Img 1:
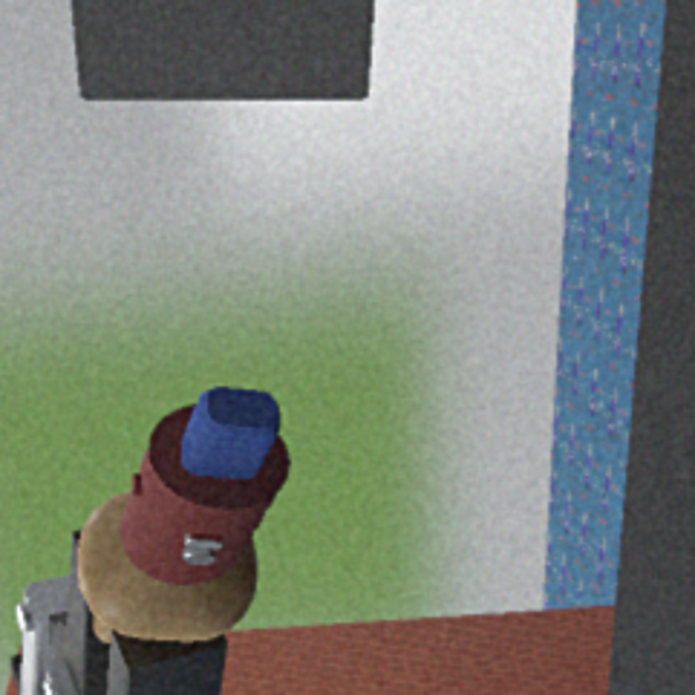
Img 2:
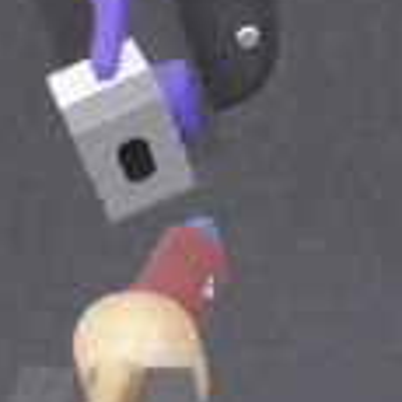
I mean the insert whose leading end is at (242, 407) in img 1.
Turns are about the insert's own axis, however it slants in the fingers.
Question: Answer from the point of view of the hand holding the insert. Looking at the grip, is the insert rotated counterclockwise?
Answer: Yes
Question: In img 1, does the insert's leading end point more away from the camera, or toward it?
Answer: Toward
